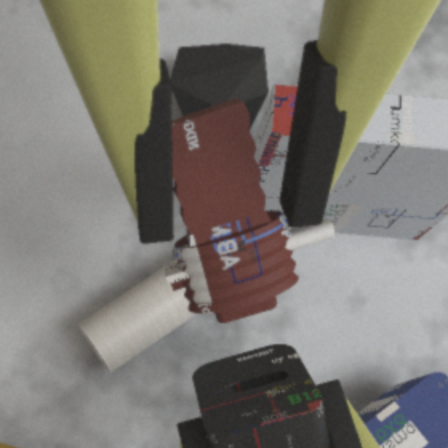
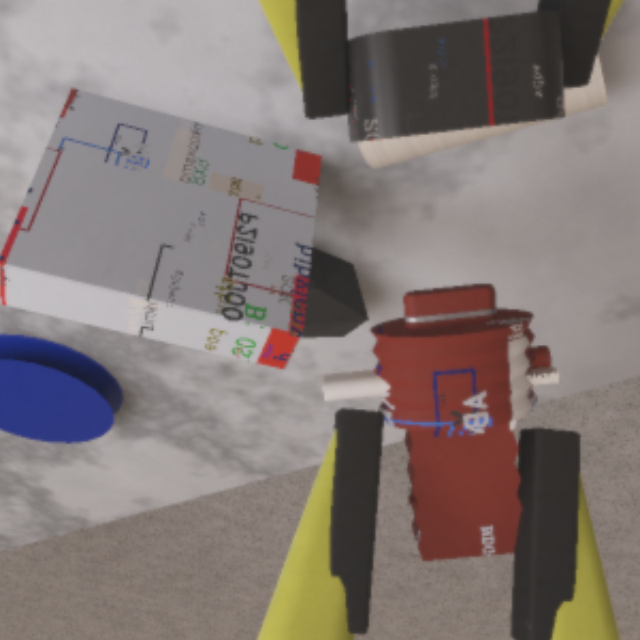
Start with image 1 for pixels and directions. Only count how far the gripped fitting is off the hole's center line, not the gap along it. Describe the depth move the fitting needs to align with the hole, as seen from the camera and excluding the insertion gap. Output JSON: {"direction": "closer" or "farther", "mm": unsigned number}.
{"direction": "farther", "mm": 7.7}

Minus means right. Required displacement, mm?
1.0 mm

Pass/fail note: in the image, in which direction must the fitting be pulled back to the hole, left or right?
Left

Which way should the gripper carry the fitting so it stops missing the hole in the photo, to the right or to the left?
It should carry it to the left.
